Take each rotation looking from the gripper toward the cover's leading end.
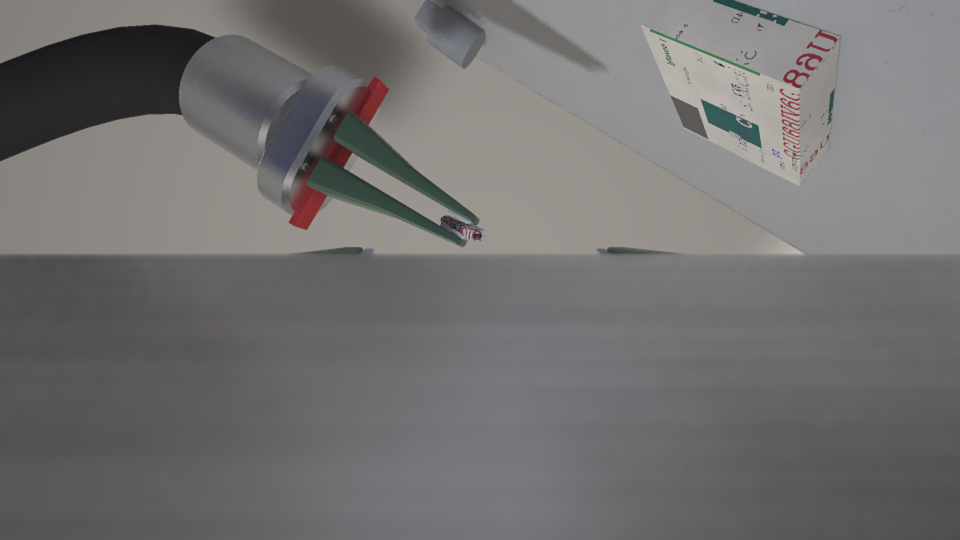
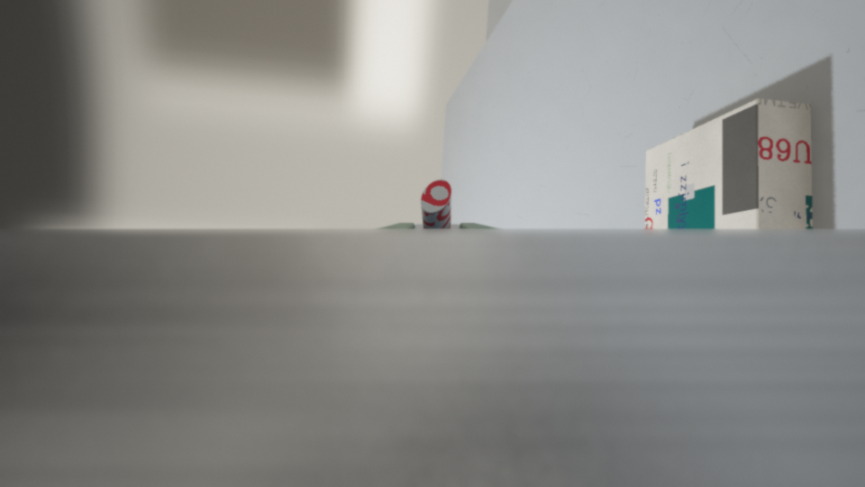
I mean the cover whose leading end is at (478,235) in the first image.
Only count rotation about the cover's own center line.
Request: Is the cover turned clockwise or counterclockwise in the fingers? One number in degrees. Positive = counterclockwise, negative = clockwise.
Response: -27

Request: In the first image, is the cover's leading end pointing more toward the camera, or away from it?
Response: toward

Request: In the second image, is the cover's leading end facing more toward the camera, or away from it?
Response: away

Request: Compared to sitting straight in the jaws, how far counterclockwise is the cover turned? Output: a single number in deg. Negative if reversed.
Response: -27
